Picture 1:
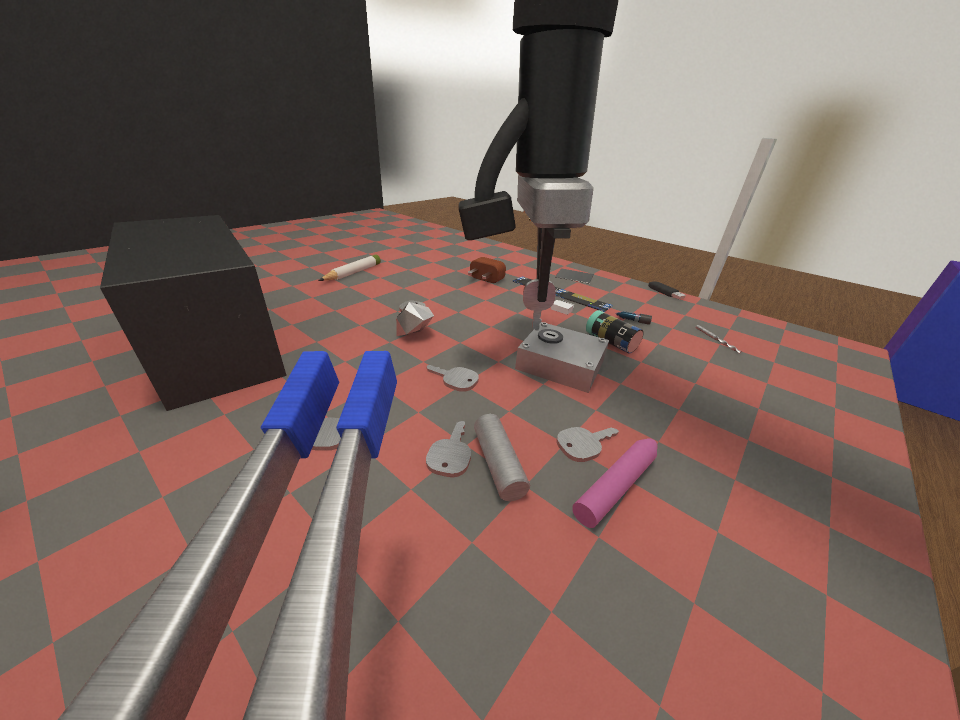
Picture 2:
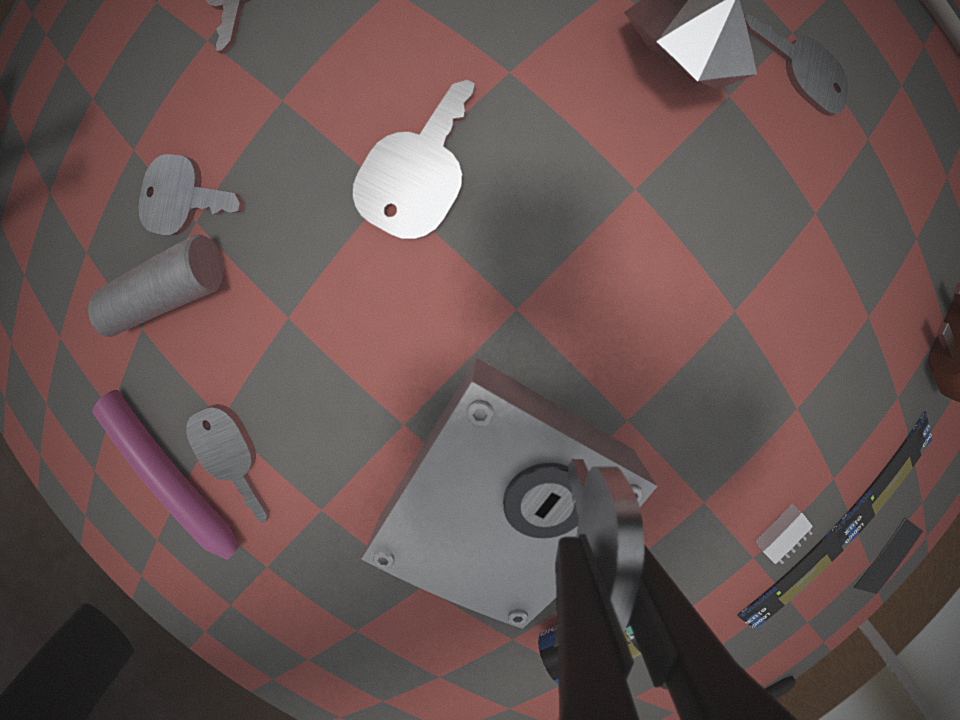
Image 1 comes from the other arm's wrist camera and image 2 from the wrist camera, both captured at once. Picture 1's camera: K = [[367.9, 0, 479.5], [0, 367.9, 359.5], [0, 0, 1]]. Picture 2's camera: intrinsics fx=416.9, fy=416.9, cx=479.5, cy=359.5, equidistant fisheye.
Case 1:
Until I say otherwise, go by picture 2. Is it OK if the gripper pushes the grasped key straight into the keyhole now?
Not yet. Swing the grasped key's tail end 5 degrees away from the camera, pivoting on its tip. Twist it 29 degrees clockwise, as seen from its tail end. Move the grasped key 8.6 mm left and 10.2 mm away from the camera. Then push it straight in.
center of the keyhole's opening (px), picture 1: (550, 334)
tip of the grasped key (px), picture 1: (536, 329)
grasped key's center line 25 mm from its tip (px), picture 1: (538, 304)
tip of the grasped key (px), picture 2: (573, 468)
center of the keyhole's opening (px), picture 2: (547, 505)
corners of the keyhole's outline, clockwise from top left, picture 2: (551, 491), (561, 496), (543, 519), (533, 514)
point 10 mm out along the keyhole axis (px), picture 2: (551, 529)
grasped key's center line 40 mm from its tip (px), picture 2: (610, 572)
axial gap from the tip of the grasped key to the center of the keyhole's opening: 2.1 mm
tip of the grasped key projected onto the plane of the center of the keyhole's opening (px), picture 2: (572, 464)
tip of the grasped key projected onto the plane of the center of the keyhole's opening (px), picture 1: (536, 331)

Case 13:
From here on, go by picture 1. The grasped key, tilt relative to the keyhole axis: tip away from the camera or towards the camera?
away

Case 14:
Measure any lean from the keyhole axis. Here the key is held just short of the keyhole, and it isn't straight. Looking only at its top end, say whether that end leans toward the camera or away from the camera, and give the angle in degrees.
Toward the camera, 2°

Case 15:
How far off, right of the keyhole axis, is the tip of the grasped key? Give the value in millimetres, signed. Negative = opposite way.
-13.2
